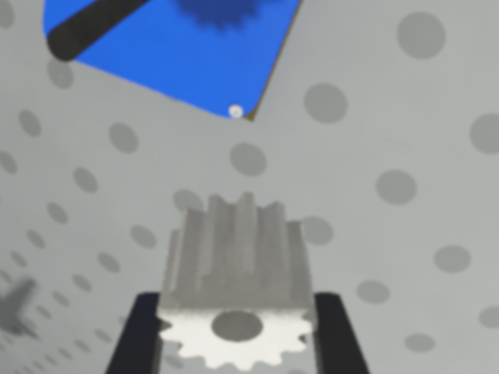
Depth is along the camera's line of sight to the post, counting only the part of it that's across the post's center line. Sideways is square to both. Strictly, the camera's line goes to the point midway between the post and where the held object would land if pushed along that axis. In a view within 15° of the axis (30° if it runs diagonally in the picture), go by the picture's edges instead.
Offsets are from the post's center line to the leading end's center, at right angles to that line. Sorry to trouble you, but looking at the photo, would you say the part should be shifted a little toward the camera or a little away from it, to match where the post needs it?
toward

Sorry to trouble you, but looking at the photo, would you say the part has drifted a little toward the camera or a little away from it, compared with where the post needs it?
away

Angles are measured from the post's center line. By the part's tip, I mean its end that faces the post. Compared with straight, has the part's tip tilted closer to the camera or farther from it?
Farther from the camera.

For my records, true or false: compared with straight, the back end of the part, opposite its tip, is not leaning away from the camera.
True

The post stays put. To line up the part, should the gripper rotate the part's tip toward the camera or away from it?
Rotate the tip 11° toward the camera.

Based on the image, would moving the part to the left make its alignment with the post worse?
No

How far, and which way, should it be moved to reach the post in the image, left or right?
47.8 mm left

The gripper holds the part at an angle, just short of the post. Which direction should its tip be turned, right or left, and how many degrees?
Right, 9 degrees

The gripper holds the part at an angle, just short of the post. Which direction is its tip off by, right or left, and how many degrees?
Left, 9 degrees

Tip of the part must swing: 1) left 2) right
2
